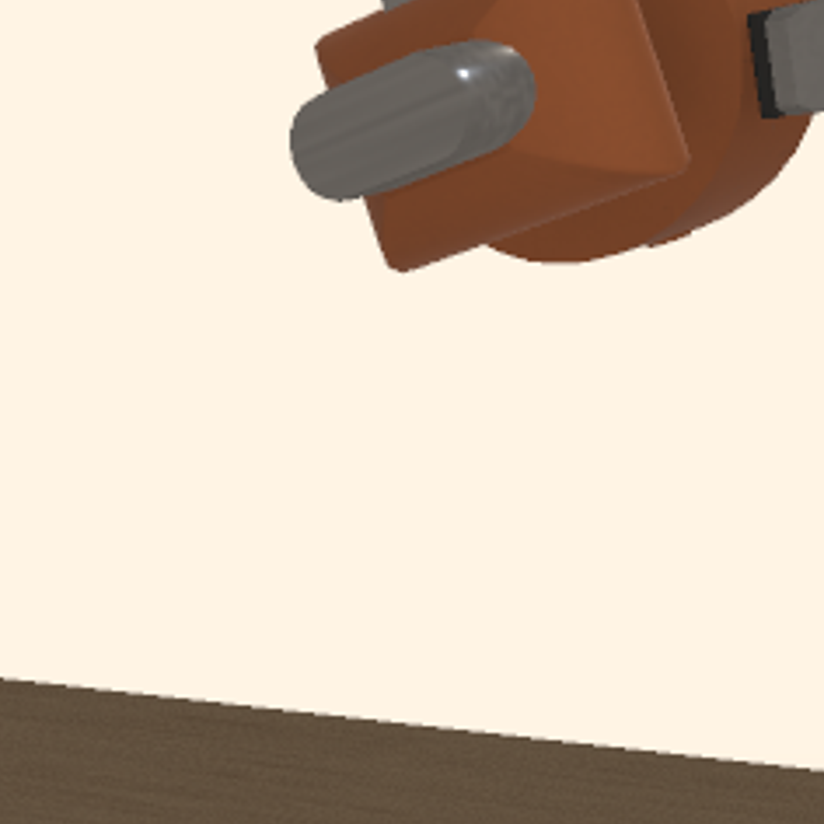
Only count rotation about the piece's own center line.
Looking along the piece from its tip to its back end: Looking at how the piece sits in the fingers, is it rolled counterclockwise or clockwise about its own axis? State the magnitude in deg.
counterclockwise, 12°
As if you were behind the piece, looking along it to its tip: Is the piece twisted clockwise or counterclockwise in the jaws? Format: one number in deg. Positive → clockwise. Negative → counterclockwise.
12
